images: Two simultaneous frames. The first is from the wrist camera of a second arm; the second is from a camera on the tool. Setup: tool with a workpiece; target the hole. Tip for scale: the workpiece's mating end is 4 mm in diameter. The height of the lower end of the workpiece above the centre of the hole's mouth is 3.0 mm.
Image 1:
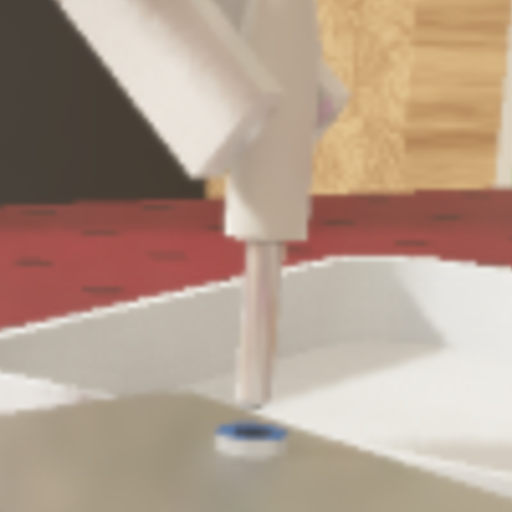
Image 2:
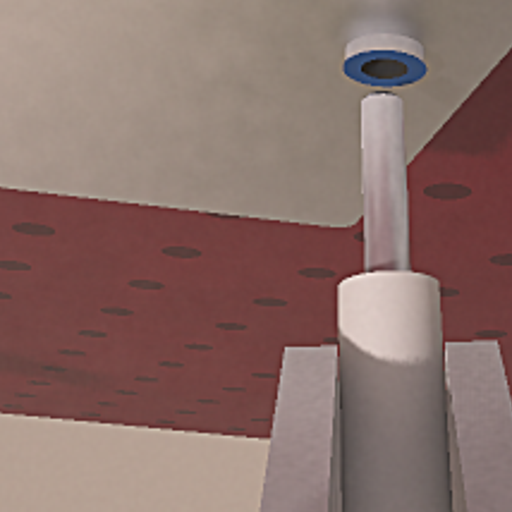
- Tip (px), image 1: [253, 406]
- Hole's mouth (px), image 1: [252, 432]
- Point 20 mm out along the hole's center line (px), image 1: [263, 246]
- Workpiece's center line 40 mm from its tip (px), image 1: [281, 15]
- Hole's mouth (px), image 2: [384, 68]
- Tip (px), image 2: [381, 97]
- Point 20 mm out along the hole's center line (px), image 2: [378, 276]
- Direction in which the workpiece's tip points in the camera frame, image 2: [-0.02, -0.87, 0.50]
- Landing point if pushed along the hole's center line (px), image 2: [382, 69]
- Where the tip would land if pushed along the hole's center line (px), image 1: [252, 432]
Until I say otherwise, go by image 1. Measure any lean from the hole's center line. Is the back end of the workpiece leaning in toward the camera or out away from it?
away
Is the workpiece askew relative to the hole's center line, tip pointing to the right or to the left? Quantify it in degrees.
Left, 1°
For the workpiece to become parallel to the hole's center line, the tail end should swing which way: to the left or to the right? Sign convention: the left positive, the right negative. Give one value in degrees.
1
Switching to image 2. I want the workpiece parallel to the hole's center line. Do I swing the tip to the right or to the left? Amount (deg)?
Right, 4°
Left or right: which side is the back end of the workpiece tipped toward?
Right
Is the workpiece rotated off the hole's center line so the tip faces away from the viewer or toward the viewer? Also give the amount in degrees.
Away, 1°
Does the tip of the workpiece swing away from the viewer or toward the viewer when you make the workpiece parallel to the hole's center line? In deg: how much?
Toward, 1°
